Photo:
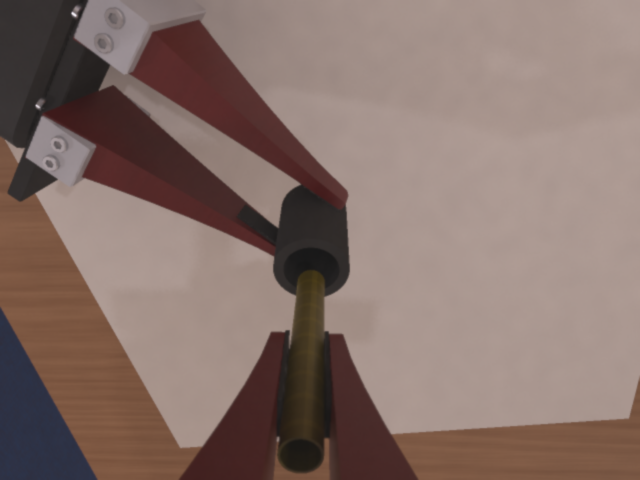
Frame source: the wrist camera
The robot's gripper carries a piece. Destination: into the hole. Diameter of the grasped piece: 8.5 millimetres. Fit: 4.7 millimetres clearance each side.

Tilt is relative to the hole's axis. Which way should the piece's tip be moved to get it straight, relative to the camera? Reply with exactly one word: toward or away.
toward
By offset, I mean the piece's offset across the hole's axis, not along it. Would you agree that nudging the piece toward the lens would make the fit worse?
No
